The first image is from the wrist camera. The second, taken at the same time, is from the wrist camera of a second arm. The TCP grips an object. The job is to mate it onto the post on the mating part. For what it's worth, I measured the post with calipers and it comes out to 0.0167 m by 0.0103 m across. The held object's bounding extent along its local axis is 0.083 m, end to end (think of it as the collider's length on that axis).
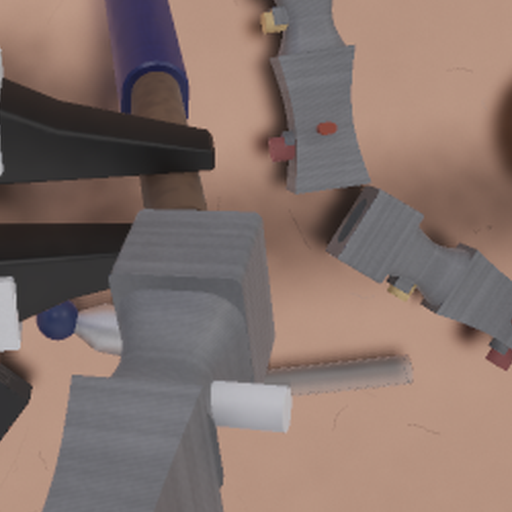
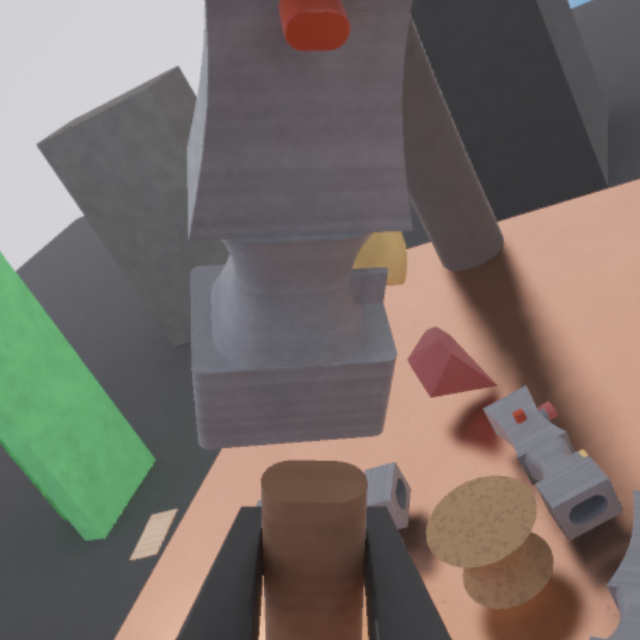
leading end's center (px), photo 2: x=286, y=388
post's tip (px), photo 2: x=314, y=480
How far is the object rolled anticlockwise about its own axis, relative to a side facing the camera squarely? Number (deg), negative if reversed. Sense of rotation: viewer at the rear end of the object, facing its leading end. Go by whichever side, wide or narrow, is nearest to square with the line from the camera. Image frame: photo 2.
7
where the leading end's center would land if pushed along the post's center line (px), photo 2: x=287, y=469
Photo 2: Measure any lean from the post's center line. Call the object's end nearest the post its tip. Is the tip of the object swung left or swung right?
It's swung left.
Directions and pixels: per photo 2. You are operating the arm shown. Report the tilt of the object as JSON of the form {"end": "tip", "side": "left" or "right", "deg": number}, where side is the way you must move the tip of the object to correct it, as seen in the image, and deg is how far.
{"end": "tip", "side": "right", "deg": 2}
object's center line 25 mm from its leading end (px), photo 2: x=290, y=266
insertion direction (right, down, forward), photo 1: [-0.02, -0.58, 0.82]
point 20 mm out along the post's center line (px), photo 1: x=194, y=315
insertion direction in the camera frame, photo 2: [0.00, 0.92, 0.39]
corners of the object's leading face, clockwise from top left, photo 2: x=196, y=344, x=361, y=334, x=385, y=436, x=198, y=451
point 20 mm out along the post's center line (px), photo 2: x=314, y=369
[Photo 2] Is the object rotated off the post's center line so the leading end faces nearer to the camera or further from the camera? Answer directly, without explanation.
further
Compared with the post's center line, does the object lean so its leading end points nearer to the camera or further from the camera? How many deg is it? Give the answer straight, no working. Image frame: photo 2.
further, 20°
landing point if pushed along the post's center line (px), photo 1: x=196, y=224
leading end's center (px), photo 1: x=207, y=276
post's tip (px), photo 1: x=181, y=244
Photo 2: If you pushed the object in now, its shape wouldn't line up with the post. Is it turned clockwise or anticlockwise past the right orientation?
It's turned anticlockwise past it.
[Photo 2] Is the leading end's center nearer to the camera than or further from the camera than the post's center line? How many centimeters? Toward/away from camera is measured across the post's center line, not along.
further, 0.3 cm
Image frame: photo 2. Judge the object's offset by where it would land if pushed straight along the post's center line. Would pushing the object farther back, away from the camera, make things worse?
Yes
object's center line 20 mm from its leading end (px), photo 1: x=179, y=358
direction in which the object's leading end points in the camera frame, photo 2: [-0.05, 0.74, 0.67]
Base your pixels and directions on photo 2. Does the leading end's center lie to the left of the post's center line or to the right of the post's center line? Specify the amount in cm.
left, 0.4 cm
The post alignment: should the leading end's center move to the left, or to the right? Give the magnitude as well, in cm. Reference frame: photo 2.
right, 0.4 cm
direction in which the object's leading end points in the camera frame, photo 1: [0.31, -0.60, 0.74]
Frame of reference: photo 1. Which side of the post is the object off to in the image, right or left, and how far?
Right, 3 mm
